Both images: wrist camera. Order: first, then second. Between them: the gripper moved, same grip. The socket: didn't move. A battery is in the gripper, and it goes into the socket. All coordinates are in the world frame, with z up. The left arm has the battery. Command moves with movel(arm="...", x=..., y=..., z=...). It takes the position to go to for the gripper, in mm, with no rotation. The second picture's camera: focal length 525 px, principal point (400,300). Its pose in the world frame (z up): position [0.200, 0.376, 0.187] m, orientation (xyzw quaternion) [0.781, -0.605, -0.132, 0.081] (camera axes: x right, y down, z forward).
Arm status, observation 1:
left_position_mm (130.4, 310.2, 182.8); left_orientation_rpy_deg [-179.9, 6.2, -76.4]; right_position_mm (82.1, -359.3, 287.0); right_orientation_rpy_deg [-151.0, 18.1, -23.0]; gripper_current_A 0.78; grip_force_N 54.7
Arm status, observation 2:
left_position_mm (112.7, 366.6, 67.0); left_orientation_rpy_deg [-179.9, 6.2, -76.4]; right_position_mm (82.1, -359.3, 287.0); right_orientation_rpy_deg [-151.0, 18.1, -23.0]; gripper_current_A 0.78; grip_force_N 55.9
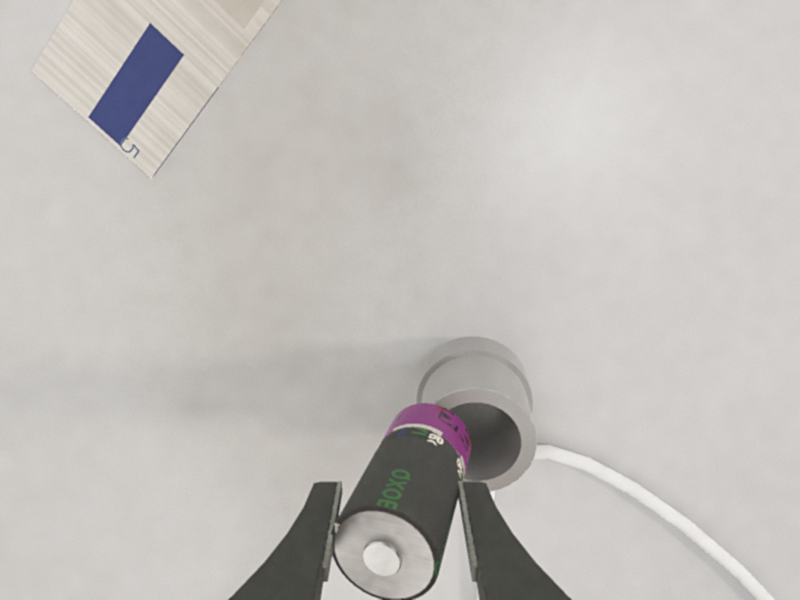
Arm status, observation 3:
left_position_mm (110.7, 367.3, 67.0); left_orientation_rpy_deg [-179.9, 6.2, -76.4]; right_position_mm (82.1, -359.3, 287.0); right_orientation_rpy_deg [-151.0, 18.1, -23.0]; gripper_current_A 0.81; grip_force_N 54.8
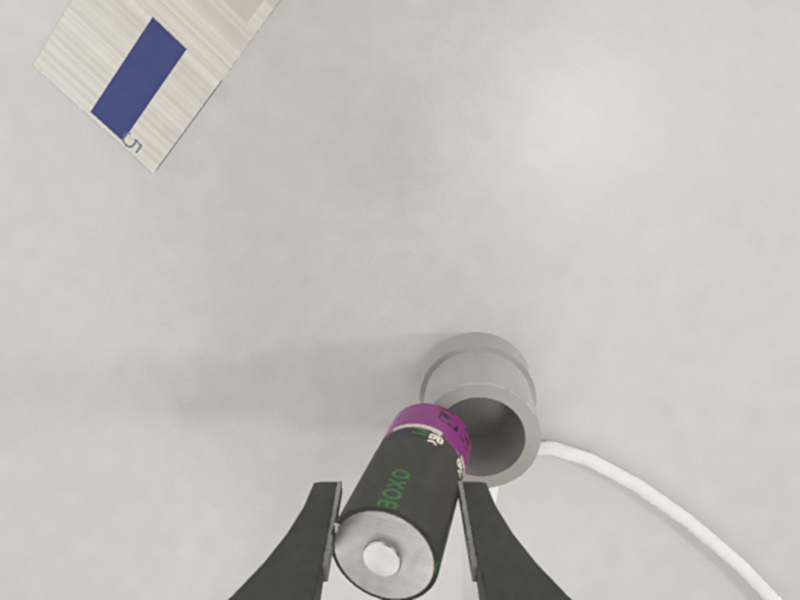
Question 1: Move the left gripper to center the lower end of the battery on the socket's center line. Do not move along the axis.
movel(arm="left", x=115.0, y=352.2, z=67.0)

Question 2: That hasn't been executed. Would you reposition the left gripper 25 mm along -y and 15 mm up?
movel(arm="left", x=110.7, y=342.3, z=82.0)
